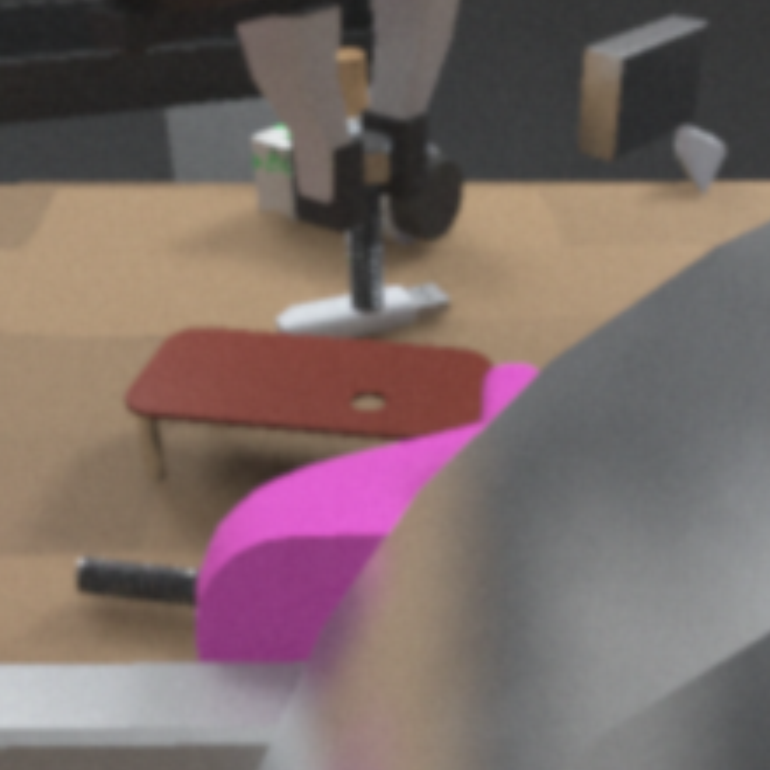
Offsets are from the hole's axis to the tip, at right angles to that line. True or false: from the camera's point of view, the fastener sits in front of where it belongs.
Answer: False

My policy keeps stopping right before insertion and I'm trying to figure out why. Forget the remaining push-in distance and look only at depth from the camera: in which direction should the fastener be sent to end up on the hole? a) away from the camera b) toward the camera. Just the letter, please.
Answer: b

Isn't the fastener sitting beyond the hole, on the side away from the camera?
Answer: Yes
